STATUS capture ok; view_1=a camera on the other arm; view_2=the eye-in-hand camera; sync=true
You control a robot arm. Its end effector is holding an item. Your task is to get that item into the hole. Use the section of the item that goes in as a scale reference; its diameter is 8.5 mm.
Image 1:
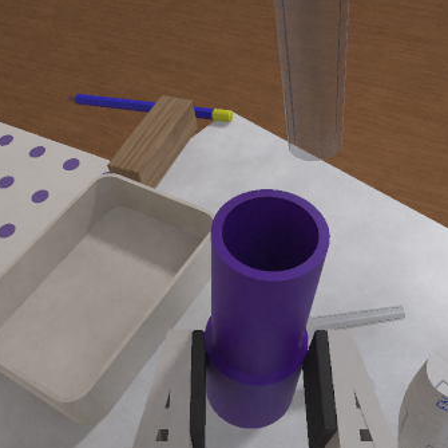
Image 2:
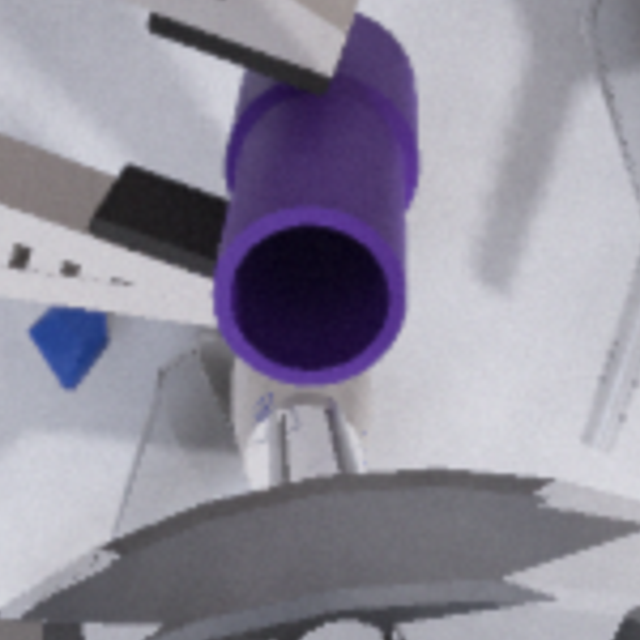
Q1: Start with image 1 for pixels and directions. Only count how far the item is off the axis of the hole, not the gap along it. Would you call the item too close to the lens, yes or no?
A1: No

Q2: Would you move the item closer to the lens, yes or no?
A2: Yes

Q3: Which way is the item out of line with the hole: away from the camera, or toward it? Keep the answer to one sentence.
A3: It is out of line away from the camera.

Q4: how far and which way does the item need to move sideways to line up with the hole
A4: 4.1 mm left

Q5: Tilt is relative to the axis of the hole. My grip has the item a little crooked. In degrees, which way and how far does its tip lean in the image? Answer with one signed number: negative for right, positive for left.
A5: -10°

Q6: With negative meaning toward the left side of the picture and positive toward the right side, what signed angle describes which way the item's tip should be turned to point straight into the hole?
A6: -10°

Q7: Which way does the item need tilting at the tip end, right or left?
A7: Left
